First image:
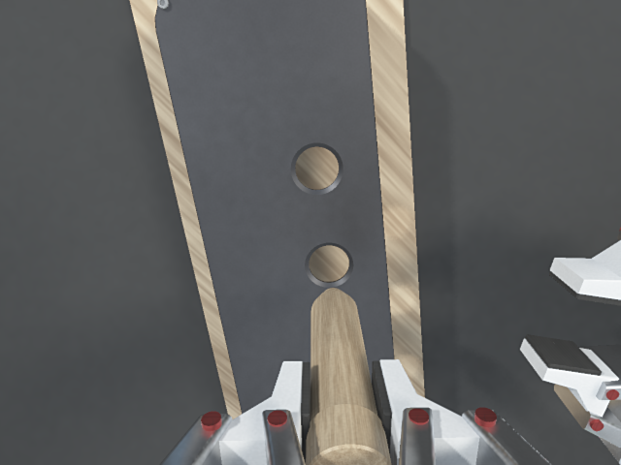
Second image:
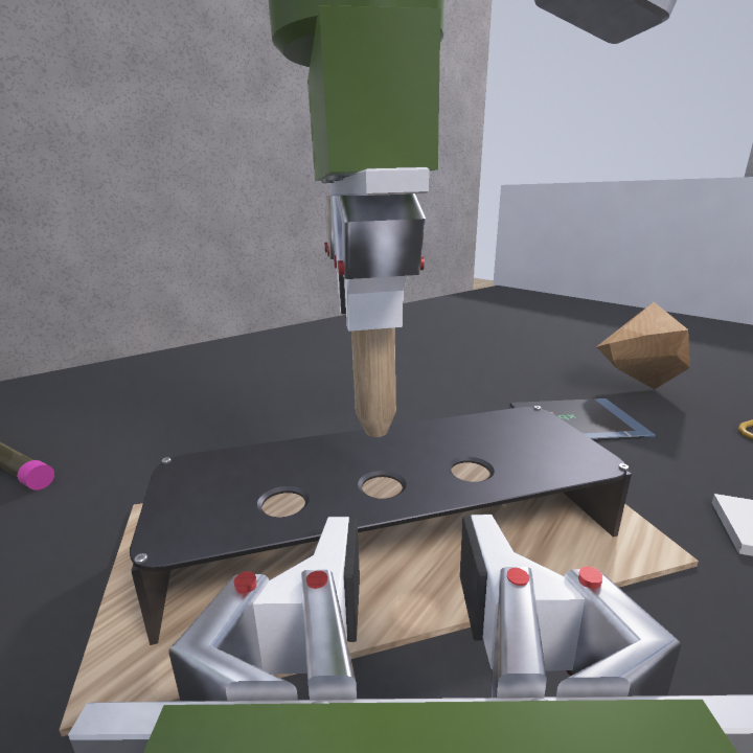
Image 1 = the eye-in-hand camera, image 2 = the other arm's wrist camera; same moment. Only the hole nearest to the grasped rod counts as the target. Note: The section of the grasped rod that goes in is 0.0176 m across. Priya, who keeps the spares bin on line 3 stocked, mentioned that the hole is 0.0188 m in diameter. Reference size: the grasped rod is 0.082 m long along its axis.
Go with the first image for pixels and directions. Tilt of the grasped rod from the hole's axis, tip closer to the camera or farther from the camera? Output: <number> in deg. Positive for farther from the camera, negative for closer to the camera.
-1
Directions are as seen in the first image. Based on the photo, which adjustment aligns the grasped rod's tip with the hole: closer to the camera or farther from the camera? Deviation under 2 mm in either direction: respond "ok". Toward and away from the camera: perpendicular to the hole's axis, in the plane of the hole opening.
Closer
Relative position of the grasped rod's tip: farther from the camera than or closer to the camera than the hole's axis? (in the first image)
Farther
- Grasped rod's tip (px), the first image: (333, 298)
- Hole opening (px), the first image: (329, 265)
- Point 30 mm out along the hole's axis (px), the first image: (331, 295)
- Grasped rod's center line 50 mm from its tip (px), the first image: (340, 381)
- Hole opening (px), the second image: (382, 483)
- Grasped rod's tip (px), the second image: (376, 431)
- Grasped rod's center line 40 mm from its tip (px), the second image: (373, 345)
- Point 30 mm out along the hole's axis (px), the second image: (381, 425)
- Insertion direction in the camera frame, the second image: [0.01, 0.93, 0.36]
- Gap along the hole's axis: 27.7 mm
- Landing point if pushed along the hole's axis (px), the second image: (377, 485)
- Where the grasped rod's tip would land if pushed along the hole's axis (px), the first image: (330, 270)
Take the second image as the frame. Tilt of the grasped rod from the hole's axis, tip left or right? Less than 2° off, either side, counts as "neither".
neither
